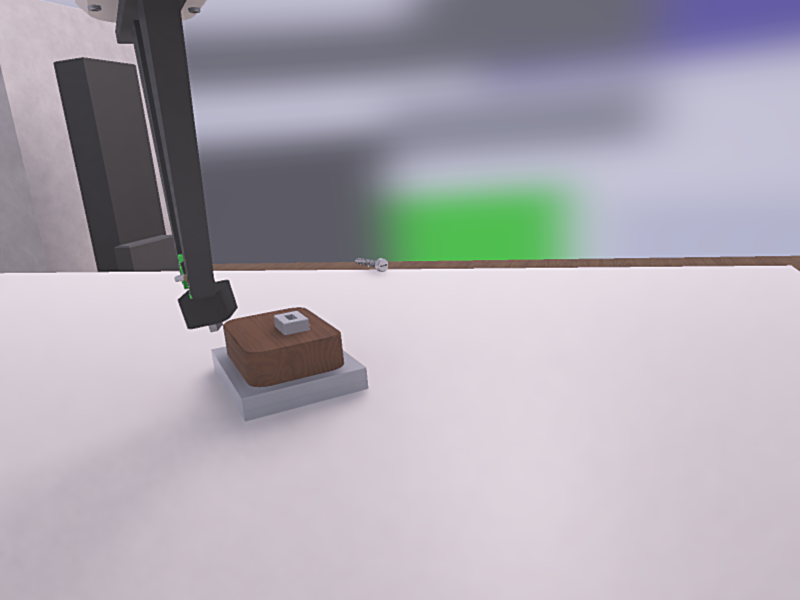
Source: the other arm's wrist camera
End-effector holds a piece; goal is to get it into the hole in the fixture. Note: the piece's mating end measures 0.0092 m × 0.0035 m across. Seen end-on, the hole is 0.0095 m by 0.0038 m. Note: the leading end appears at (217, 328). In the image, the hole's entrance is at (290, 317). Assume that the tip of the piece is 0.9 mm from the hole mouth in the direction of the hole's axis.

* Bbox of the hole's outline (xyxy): [284, 314, 297, 320]
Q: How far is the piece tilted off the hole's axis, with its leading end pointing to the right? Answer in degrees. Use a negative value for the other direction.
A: 9
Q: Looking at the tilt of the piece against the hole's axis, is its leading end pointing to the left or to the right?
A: Right
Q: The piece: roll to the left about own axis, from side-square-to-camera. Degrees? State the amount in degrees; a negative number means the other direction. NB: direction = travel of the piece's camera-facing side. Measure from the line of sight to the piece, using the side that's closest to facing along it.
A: 20
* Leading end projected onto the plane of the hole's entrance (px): (217, 330)
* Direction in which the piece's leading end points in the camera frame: [0.22, 0.93, 0.30]
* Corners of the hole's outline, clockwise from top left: (284, 315), (291, 314), (297, 318), (289, 320)
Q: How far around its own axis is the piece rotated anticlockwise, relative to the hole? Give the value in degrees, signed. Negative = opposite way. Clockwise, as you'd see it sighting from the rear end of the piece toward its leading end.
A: -25
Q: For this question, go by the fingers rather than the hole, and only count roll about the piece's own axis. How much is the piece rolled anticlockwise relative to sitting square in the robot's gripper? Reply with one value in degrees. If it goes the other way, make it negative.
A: -25
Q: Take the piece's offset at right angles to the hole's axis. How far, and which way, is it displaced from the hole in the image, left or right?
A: 33 mm left
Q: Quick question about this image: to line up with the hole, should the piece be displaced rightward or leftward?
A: It should be displaced rightward.
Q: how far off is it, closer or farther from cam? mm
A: closer, 4 mm
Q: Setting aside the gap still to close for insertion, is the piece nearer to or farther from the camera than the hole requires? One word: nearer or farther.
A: nearer
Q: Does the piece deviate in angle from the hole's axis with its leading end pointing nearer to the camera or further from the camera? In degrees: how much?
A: Further, 1°
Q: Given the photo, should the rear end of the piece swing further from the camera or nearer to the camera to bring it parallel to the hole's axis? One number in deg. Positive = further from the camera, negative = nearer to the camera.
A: 1
